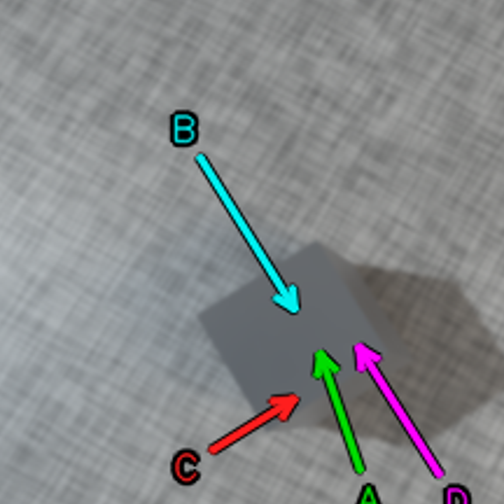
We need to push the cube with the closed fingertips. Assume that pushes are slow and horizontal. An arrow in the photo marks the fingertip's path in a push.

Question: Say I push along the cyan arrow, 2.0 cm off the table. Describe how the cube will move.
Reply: It slides along with almost no turn.

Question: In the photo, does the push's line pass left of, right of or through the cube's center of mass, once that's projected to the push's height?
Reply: Through it

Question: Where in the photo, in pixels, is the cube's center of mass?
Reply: [313, 339]

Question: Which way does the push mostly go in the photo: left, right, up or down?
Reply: down
